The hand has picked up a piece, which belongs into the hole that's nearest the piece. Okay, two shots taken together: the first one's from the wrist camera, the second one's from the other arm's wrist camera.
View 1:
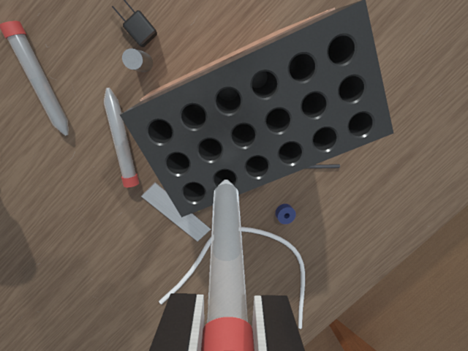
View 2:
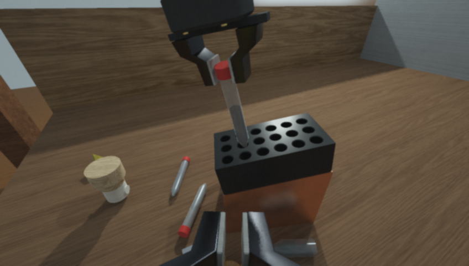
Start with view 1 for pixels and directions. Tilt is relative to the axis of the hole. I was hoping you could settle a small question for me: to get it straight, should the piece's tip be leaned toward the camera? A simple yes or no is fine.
No
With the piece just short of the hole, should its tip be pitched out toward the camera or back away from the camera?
Back away from the camera
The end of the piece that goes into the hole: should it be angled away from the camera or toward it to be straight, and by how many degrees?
Away from the camera, 7°
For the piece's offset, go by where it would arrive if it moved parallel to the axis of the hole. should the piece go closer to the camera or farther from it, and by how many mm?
farther from the camera, 4.5 mm
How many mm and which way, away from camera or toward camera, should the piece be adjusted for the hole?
4.5 mm away from the camera.
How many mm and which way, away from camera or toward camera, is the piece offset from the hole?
4.5 mm toward the camera.
